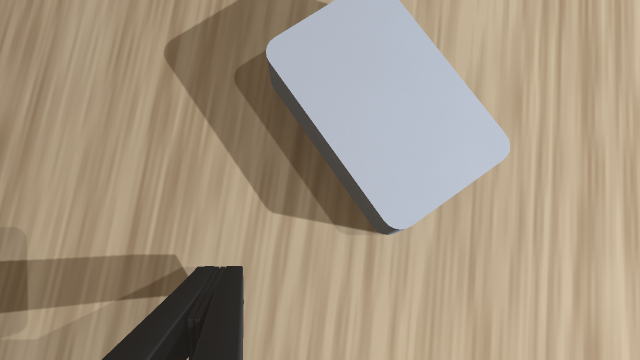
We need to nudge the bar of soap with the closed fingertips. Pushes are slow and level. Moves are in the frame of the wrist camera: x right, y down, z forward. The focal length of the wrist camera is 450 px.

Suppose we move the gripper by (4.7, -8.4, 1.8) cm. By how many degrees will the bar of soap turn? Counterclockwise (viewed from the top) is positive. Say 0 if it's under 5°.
-39
